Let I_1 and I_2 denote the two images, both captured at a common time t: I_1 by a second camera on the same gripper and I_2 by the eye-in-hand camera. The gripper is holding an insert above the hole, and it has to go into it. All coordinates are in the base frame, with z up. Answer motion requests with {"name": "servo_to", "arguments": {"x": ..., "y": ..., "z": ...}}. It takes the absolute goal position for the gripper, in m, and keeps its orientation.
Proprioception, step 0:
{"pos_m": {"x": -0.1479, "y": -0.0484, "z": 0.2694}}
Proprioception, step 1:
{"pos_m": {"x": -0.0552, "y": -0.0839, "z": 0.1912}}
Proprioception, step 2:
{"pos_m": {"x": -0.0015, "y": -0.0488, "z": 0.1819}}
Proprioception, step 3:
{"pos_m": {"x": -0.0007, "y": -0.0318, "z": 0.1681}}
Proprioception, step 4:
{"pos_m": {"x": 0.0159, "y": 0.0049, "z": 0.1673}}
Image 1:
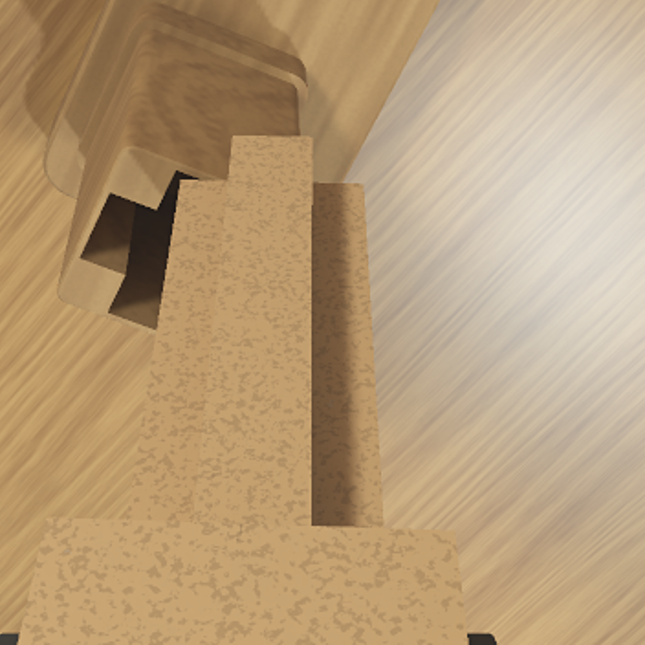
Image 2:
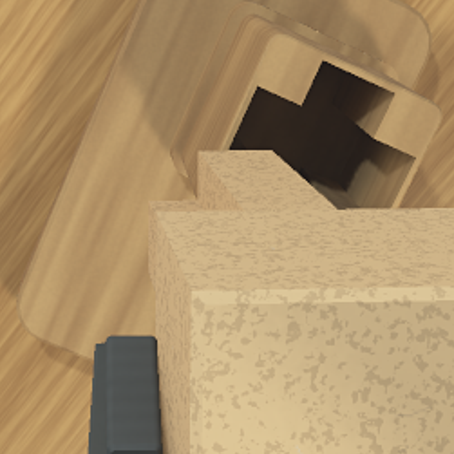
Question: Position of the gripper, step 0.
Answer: {"x": -0.1479, "y": -0.0484, "z": 0.2694}
